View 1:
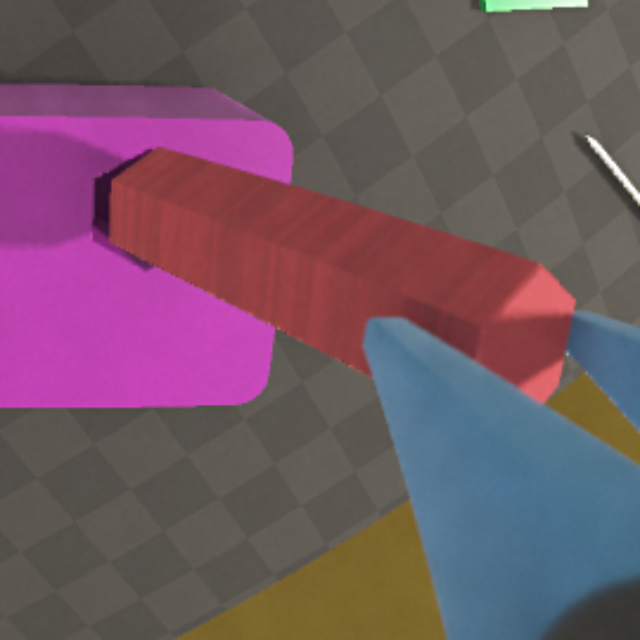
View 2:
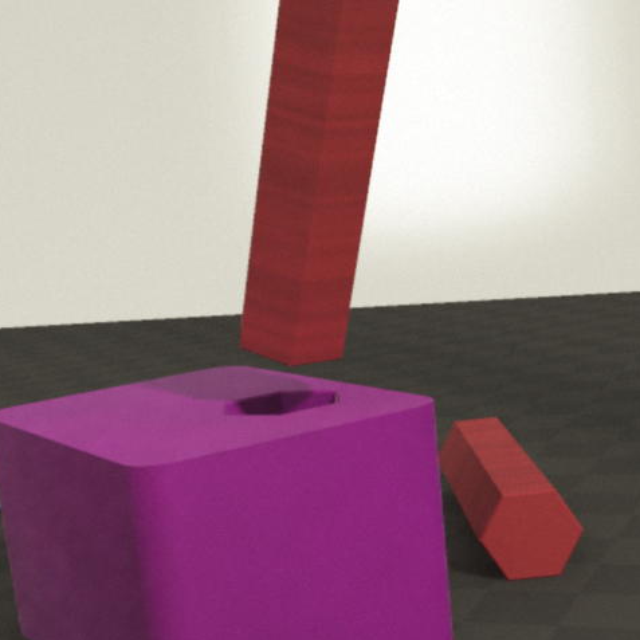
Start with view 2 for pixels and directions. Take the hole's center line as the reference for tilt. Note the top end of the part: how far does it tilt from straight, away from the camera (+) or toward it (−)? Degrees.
-18.2°
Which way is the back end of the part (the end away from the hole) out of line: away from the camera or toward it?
Toward it
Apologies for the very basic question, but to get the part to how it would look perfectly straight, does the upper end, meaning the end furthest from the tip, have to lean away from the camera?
Yes
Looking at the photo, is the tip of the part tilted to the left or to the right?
To the left.
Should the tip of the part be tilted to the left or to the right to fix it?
The tip should be tilted to the right.
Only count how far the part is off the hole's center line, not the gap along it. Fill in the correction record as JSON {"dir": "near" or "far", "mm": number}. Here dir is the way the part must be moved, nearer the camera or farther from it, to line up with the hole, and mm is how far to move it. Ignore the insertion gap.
{"dir": "near", "mm": 3}
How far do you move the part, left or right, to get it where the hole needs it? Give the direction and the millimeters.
4 mm left
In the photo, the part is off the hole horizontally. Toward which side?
The right side
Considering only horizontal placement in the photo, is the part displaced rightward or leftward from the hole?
It's displaced rightward.
